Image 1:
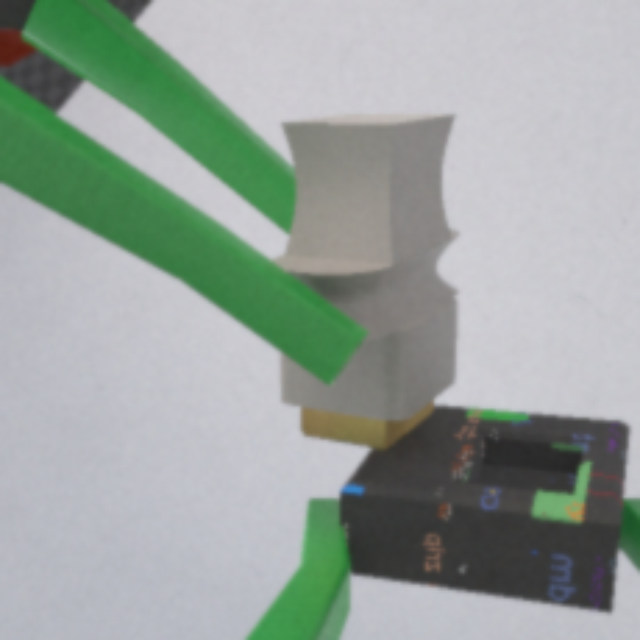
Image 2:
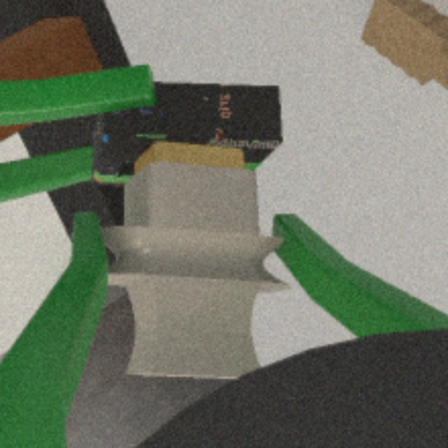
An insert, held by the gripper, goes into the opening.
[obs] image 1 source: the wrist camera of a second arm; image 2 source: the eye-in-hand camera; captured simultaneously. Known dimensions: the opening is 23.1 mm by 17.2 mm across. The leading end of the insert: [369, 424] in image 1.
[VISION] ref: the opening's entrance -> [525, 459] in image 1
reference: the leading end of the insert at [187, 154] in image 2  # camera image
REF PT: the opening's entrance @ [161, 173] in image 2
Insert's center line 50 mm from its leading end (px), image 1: [371, 127]
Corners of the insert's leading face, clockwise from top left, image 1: [304, 436], [356, 401], [431, 413], [384, 450]
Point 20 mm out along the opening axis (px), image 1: [533, 342]
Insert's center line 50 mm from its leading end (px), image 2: [192, 369]
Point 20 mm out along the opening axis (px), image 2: [162, 245]
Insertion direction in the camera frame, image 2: [0.04, -0.96, 0.29]
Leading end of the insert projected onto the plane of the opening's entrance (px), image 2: [186, 143]
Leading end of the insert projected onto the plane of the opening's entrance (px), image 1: [369, 439]

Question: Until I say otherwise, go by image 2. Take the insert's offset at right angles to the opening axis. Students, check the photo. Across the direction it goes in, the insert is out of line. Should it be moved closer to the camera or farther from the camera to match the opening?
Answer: Farther

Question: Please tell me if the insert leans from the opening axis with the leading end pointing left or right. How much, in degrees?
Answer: 0°

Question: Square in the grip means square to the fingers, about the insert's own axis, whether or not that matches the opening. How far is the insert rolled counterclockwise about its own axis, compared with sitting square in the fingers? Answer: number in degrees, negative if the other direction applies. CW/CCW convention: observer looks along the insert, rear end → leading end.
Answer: -10

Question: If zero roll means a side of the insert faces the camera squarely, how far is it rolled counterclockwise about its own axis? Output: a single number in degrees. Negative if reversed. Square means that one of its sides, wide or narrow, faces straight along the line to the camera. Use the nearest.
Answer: -21

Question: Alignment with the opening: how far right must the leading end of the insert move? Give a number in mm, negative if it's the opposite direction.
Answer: -6.7

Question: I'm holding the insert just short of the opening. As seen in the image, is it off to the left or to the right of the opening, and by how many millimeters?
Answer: To the right, 6.7 mm

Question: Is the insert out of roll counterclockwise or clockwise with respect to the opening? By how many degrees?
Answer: Clockwise, 10°
